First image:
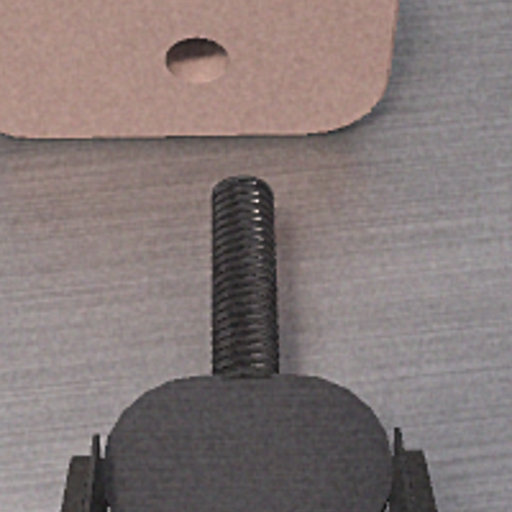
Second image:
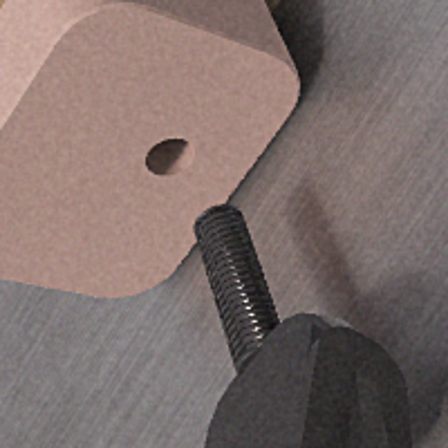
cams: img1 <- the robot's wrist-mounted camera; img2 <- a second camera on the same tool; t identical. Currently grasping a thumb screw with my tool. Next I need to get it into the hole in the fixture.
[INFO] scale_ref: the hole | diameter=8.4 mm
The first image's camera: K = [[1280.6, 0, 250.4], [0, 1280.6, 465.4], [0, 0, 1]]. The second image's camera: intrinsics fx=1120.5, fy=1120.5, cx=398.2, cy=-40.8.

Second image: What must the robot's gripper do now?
Move the thumb screw 4 mm left and 4 mm to the far side. Then push it straight in.
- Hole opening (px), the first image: [197, 60]
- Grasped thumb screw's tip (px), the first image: [242, 193]
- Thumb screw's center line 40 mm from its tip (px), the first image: [247, 491]
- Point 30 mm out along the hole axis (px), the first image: [197, 255]
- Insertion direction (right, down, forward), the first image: [-0.02, -0.91, 0.41]
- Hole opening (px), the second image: [170, 157]
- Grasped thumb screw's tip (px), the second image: [218, 221]
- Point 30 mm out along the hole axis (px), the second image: [210, 292]
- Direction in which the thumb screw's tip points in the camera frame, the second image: [-0.35, -0.53, 0.77]
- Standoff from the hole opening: 21 mm
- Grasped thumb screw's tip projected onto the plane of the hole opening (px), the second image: [189, 134]
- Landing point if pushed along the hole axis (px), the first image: [240, 62]
